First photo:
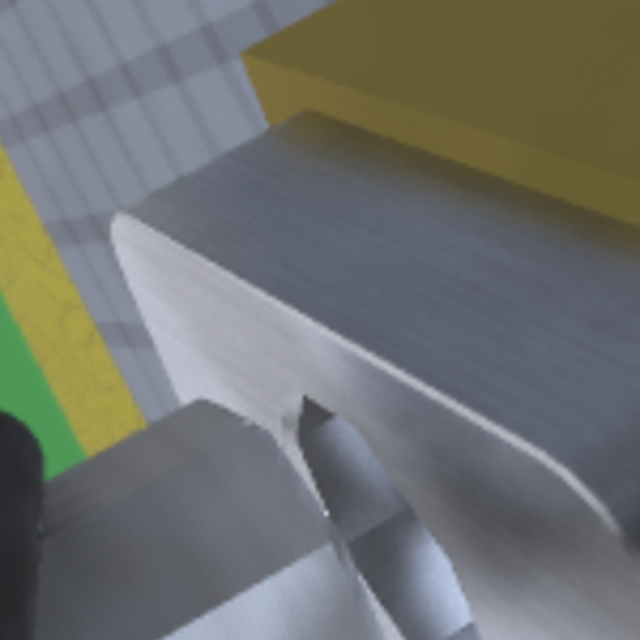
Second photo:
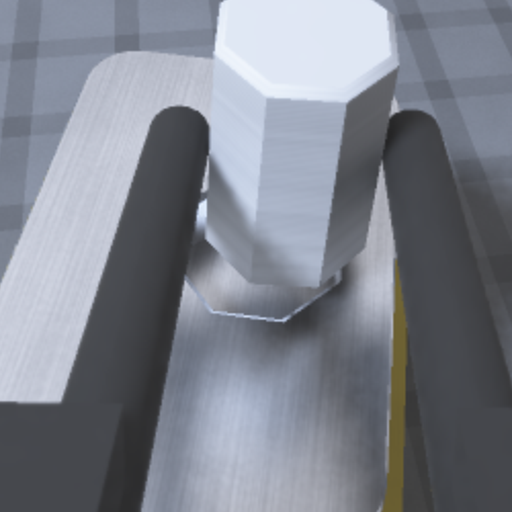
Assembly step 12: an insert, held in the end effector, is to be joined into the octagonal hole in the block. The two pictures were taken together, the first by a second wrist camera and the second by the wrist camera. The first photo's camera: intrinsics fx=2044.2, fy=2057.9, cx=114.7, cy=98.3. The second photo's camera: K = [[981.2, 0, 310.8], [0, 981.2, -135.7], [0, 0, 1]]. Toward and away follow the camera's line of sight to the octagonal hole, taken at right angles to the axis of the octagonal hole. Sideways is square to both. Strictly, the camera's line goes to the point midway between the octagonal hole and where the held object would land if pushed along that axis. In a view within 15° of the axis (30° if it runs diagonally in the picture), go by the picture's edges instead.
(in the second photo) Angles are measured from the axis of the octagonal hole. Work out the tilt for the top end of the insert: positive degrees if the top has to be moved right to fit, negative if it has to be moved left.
-2°
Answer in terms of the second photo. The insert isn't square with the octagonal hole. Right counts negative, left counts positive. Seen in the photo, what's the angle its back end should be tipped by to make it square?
2°
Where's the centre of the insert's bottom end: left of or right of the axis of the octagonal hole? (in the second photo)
Right
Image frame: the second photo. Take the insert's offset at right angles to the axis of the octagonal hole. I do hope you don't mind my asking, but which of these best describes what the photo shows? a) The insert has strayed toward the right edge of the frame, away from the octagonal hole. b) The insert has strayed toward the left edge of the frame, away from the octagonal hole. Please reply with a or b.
a
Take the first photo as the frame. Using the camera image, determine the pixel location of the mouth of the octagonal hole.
(383, 556)
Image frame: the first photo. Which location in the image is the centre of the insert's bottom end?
(301, 550)
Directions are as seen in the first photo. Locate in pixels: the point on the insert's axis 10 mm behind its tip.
(182, 619)
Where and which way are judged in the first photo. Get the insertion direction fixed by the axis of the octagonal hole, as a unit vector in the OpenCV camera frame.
[0.85, -0.45, 0.25]
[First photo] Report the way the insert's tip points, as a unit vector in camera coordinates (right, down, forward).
[0.87, -0.42, 0.26]
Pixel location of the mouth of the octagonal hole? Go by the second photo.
(260, 241)
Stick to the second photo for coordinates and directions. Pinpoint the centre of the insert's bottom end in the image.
(285, 220)
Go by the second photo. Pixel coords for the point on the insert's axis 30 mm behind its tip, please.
(301, 80)
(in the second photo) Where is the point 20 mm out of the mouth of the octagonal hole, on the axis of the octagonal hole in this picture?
(263, 153)
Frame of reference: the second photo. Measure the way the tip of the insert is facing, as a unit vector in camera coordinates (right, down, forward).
[-0.09, 0.84, 0.54]
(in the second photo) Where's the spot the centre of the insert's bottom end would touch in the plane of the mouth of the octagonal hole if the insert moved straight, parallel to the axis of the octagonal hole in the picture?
(284, 243)
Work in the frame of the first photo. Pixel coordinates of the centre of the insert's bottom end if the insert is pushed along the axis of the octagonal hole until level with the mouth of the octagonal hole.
(364, 512)
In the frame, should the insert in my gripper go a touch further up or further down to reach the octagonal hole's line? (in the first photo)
down
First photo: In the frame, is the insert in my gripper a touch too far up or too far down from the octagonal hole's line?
up
